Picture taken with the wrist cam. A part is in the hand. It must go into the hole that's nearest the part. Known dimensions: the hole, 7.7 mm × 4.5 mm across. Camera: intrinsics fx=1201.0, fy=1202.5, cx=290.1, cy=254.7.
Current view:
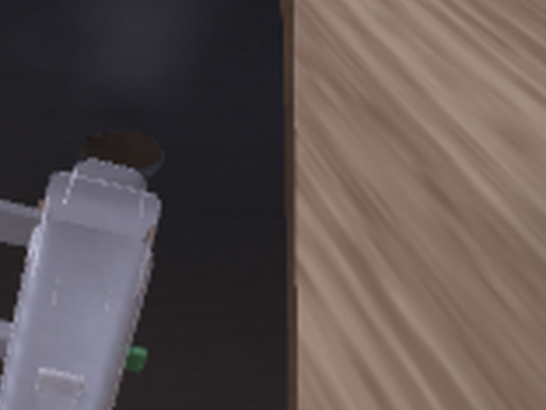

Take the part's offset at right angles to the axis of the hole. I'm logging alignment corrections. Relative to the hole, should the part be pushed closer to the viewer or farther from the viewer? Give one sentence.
It should be pushed farther from the viewer.

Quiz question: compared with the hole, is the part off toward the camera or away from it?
Toward it

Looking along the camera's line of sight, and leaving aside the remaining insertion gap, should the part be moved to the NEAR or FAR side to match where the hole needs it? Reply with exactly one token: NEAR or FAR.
FAR

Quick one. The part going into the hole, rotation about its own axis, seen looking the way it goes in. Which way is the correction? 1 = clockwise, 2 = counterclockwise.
2
